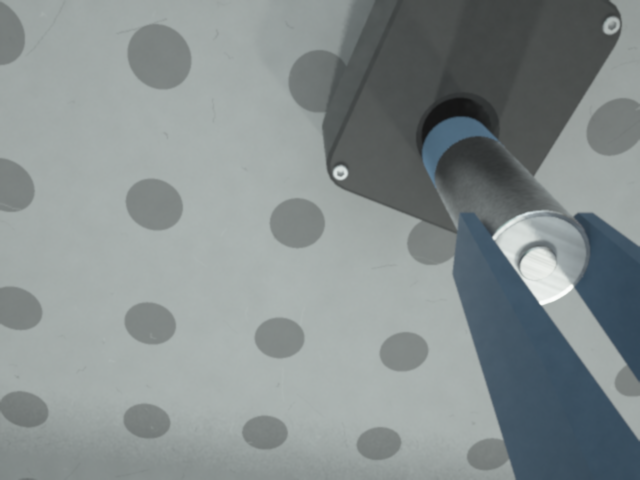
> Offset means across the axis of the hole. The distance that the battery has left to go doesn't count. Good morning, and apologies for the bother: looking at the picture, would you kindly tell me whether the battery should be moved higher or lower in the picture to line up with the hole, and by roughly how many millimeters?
Higher, by 4.2 mm
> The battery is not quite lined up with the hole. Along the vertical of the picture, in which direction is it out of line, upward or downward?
Downward
